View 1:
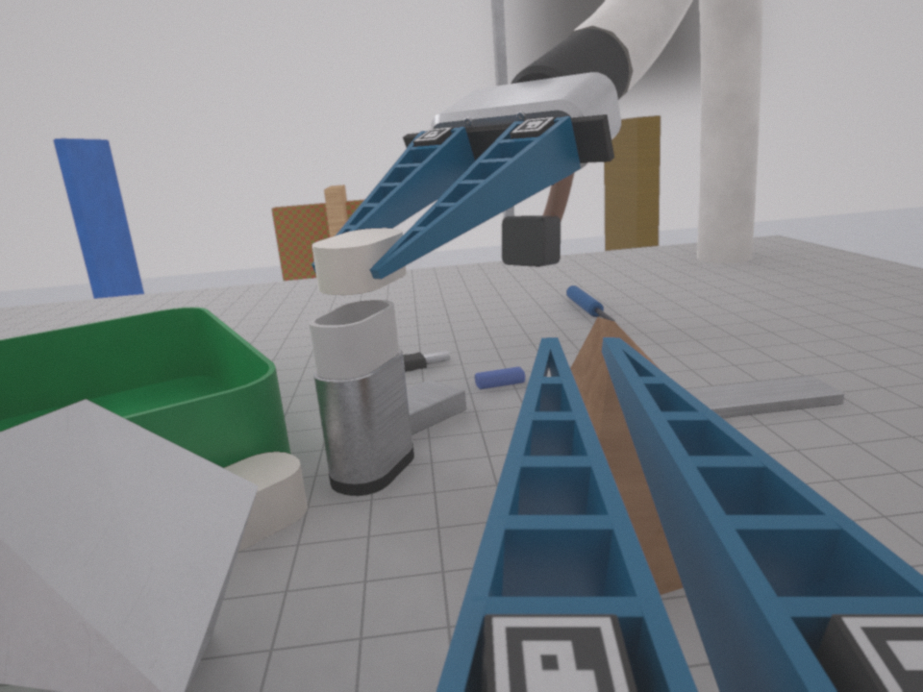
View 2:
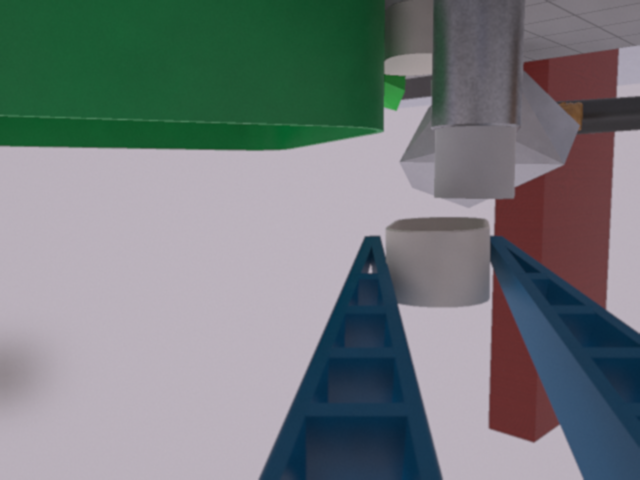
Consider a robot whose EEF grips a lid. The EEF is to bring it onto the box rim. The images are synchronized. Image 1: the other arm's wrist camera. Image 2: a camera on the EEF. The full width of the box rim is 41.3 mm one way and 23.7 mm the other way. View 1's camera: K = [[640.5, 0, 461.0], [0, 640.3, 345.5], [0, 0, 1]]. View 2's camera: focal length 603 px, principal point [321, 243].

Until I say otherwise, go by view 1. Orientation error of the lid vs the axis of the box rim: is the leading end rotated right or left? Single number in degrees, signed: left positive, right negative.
0
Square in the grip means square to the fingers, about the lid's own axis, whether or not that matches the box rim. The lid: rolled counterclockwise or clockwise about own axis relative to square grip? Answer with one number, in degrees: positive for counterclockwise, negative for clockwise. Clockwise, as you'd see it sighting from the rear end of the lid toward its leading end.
+14
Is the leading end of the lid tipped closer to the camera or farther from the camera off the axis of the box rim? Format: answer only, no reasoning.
farther
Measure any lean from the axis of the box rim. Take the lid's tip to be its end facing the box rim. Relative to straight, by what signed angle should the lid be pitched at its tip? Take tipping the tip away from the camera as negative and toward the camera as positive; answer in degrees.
+2°
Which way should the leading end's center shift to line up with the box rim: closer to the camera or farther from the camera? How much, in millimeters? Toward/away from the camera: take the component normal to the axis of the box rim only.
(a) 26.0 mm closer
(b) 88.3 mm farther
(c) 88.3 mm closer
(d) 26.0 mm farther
a
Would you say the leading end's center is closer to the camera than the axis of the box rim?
no
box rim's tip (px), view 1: [353, 312]
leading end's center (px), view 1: [364, 281]
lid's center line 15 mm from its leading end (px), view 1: [360, 247]
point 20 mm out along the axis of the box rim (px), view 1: [346, 263]
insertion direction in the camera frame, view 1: [0.08, 0.95, 0.30]
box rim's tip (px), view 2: [474, 197]
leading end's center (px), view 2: [438, 223]
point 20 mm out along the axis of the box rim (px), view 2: [472, 259]
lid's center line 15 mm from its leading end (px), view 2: [439, 275]
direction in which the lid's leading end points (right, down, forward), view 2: [-0.03, -0.99, -0.12]
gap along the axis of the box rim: 6.9 mm
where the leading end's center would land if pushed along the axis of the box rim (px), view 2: [439, 198]
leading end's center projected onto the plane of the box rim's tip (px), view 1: [366, 297]
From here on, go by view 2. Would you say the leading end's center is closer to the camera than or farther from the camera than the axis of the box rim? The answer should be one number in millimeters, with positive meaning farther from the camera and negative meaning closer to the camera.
-24.6
